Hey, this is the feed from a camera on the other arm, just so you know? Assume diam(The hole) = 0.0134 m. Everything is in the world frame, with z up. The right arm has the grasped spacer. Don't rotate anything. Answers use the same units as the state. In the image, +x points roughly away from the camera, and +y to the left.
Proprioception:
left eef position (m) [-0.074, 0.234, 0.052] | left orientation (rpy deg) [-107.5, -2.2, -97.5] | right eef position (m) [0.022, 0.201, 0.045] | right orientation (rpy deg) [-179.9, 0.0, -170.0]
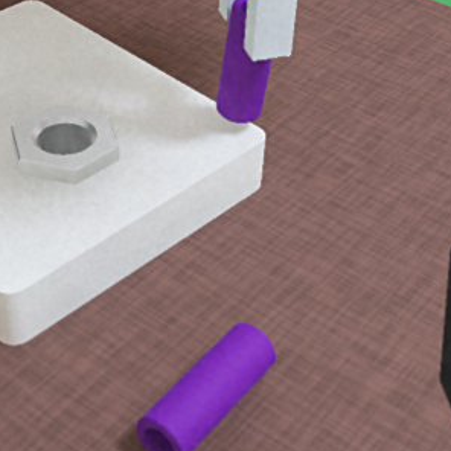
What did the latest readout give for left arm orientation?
[-107.5, -2.2, -97.5]
